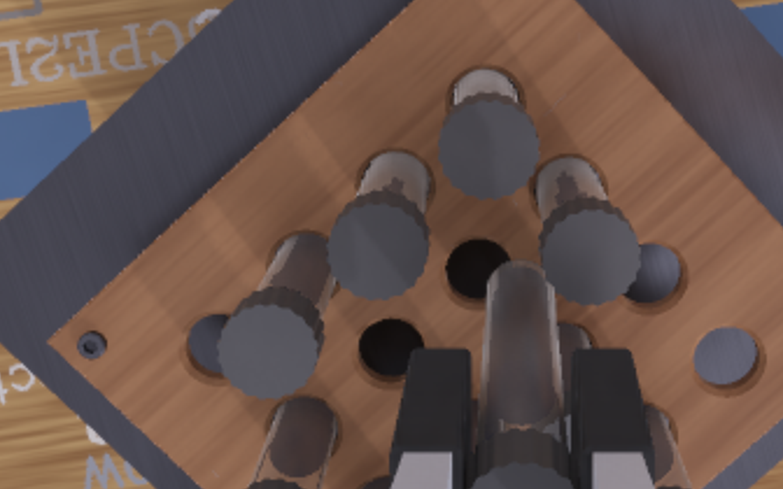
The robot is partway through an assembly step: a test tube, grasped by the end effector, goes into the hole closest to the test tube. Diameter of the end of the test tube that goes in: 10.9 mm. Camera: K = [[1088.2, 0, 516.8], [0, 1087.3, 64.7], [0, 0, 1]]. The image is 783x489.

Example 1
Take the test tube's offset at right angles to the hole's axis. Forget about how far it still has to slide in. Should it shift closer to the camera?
Yes
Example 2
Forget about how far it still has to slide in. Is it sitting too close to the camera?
No
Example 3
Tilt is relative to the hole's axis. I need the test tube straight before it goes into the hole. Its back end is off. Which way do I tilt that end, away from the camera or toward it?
Toward the camera.
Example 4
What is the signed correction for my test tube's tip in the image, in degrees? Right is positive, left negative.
-2.6°
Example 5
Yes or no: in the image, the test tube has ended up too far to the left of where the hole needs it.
No
